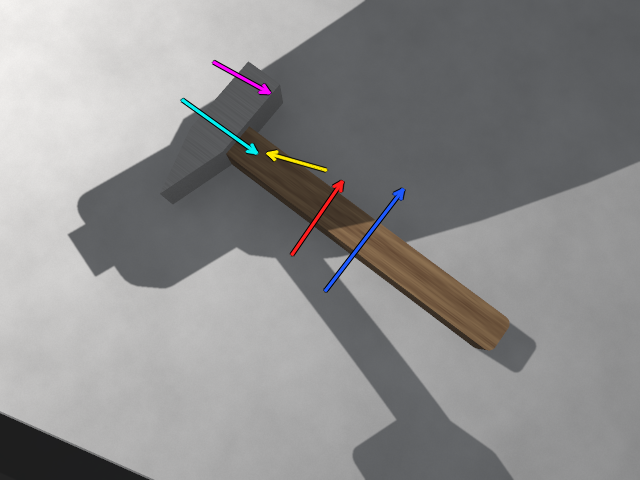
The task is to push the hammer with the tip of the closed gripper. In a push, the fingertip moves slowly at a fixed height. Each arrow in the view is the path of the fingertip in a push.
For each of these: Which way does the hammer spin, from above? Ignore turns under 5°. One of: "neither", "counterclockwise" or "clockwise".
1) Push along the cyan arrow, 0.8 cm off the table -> neither
